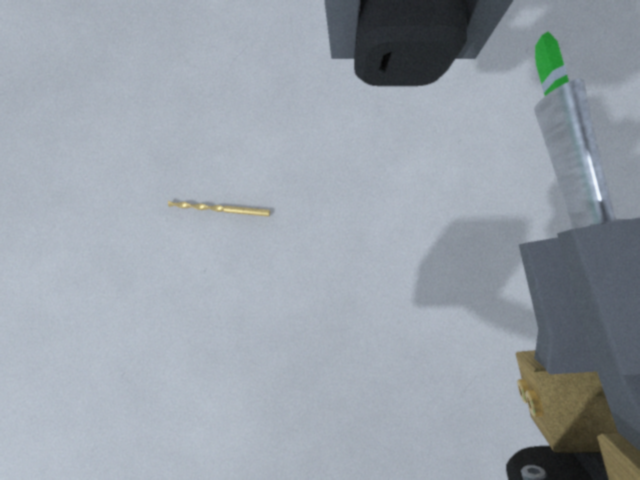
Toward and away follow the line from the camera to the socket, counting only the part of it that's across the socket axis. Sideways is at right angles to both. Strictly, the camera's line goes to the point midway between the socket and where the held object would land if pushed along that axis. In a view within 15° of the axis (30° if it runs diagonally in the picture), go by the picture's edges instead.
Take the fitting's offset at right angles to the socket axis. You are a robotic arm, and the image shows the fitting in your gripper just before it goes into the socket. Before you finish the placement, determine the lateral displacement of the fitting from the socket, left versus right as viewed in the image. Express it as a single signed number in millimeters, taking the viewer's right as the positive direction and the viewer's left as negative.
+30.8 mm
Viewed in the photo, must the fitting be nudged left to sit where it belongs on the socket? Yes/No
Yes
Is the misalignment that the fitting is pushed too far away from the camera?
No
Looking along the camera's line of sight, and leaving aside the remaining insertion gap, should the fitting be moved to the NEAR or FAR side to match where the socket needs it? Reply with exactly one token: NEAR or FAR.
FAR
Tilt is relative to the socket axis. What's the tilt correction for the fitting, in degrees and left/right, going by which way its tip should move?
12.5° right
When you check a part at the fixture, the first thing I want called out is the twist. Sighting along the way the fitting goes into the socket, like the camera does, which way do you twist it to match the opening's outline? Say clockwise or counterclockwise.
clockwise
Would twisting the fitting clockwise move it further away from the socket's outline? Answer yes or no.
No
